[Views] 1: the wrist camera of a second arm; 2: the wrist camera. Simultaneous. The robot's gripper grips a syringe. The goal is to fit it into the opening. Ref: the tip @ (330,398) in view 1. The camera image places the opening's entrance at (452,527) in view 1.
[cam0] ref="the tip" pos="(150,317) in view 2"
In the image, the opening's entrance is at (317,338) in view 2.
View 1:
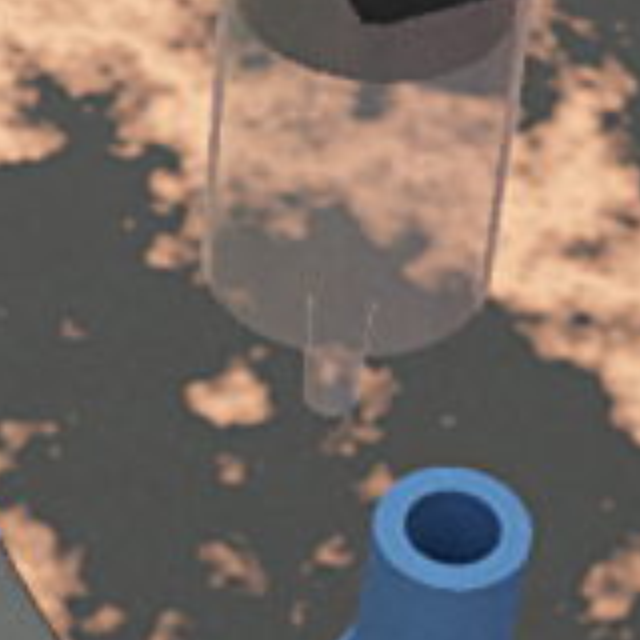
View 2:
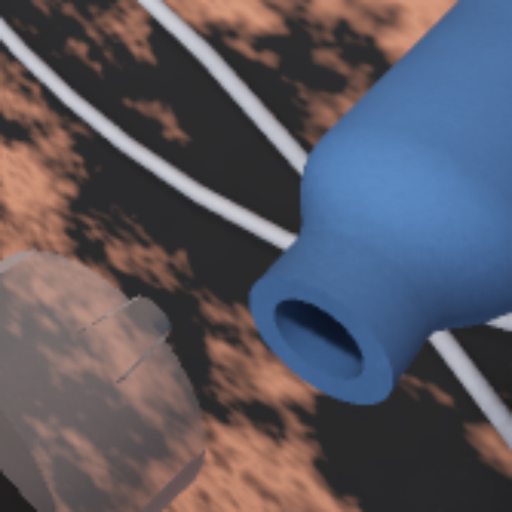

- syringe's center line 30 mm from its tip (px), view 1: (364,90)
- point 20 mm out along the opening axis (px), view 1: (483,362)
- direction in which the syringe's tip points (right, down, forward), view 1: [0.02, 0.70, 0.72]
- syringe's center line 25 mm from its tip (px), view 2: (31,408)
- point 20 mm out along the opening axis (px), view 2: (240,435)
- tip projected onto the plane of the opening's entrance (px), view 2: (202,263)
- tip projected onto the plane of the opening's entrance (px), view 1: (316,506)
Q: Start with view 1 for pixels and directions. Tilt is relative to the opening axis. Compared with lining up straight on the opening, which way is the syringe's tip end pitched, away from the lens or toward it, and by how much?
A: Toward the lens, 6°
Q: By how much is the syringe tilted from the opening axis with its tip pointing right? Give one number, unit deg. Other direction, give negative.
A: 1
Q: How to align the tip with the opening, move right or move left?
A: right
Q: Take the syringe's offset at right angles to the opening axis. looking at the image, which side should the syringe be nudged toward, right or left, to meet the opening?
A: right
